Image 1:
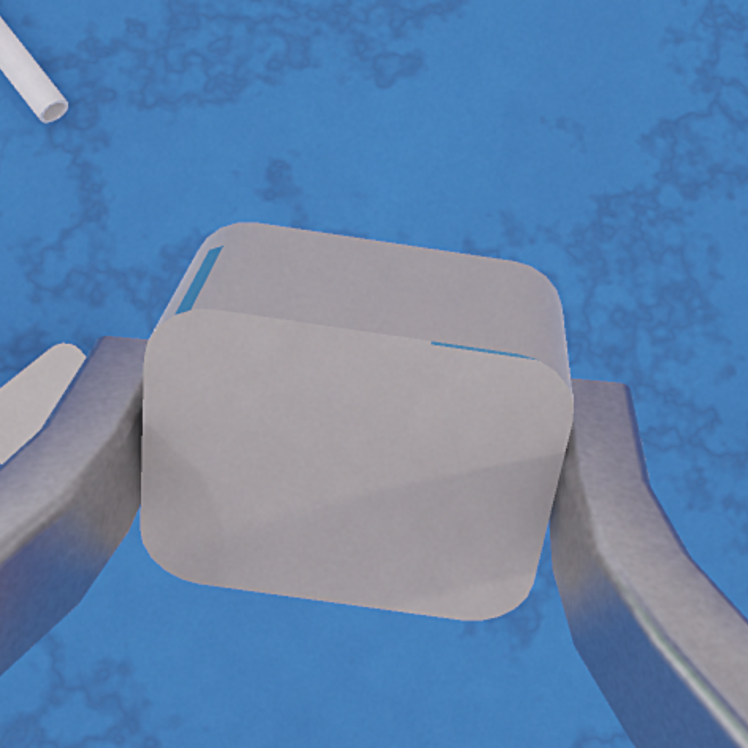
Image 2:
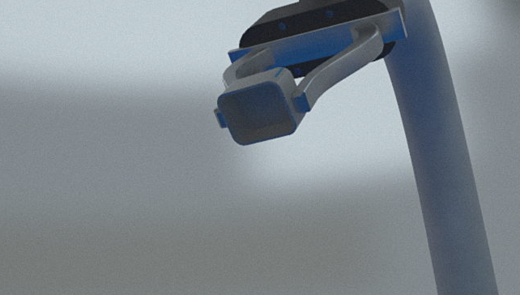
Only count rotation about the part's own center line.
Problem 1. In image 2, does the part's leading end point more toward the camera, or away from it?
Toward
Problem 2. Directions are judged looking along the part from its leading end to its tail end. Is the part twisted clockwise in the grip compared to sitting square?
No
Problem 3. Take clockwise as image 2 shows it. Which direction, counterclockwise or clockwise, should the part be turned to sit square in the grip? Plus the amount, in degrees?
4 degrees clockwise
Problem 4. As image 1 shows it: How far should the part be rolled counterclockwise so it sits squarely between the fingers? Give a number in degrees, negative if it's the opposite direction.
4
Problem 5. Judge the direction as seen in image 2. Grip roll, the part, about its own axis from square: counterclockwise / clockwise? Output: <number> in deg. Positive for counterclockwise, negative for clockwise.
4
